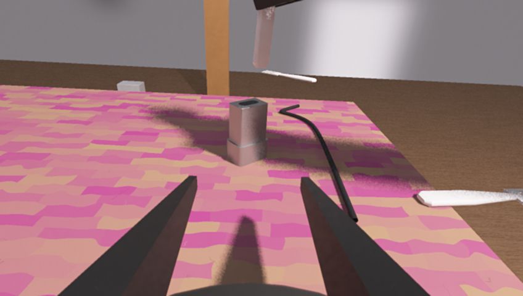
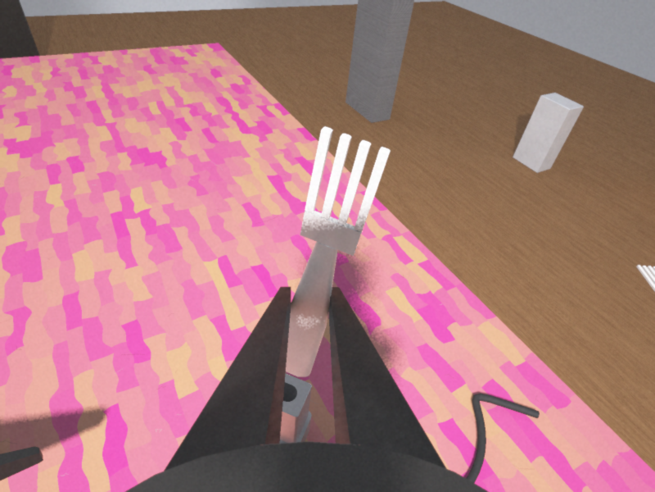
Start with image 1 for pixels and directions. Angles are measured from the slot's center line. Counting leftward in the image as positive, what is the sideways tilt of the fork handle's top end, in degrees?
-3.9°
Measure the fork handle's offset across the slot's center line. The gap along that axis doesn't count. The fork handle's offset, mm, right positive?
9 mm
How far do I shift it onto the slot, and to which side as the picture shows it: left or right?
9 mm to the left
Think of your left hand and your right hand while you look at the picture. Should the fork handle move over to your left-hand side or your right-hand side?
It should move over to the left-hand side.
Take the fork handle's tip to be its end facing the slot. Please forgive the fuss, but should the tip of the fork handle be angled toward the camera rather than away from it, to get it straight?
No
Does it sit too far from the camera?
Yes.
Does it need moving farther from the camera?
No.
